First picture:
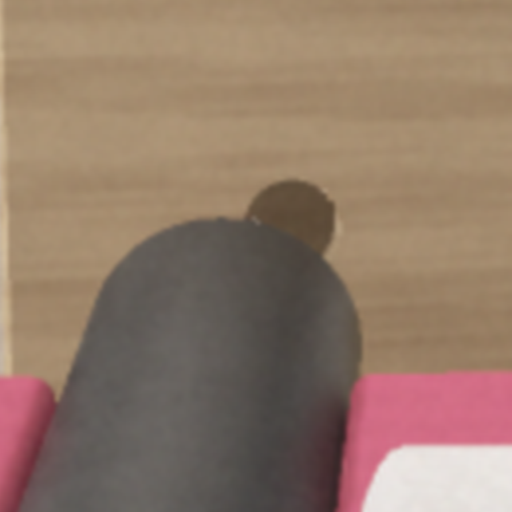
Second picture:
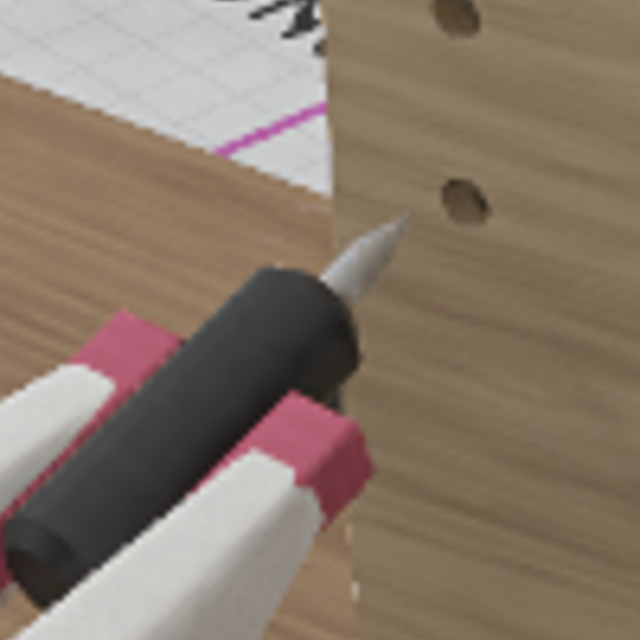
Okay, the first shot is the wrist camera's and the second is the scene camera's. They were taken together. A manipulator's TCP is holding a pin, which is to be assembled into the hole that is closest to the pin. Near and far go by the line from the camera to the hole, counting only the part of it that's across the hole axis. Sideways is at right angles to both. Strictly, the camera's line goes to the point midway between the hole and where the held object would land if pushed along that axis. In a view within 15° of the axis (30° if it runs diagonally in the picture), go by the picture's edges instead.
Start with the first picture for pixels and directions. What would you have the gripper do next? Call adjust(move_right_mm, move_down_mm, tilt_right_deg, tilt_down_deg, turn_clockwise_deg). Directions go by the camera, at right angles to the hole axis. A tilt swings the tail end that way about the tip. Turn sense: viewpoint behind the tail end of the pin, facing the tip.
adjust(2.4, 0.7, 8, -18, 0)
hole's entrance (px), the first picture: x=291, y=228
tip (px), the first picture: x=254, y=224
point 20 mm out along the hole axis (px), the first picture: x=319, y=260
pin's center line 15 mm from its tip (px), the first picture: x=225, y=345
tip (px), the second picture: x=410, y=216
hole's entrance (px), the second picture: x=465, y=204
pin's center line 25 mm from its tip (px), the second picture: x=233, y=395
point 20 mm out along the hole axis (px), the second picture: x=341, y=300
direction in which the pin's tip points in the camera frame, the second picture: [0.62, -0.55, 0.56]
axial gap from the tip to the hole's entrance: 5.5 mm
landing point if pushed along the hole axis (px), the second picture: x=444, y=190
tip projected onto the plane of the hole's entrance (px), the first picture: x=248, y=216
